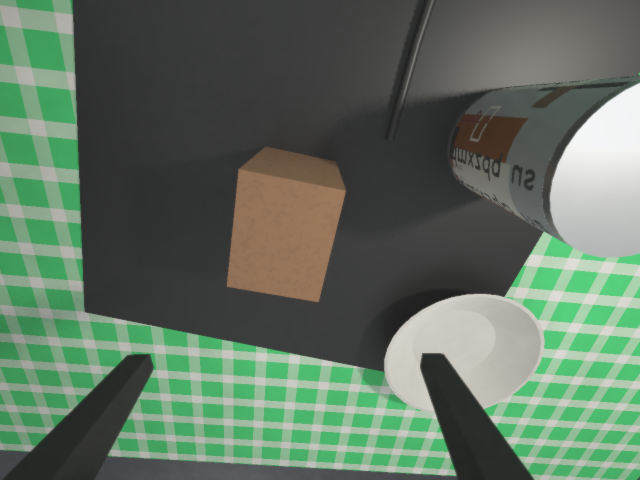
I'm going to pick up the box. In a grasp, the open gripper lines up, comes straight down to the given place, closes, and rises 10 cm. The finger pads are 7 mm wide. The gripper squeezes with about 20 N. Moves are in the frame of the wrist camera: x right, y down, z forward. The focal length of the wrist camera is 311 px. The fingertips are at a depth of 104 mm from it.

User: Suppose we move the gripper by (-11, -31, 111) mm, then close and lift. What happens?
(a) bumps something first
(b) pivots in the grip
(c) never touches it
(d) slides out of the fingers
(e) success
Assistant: e

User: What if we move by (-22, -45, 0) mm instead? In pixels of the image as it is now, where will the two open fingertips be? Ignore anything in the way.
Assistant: (86, 227) and (355, 227)

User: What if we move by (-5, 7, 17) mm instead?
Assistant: (164, 360) and (394, 359)

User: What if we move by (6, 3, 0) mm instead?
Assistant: (170, 371) and (438, 369)

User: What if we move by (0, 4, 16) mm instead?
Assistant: (173, 354) and (406, 353)
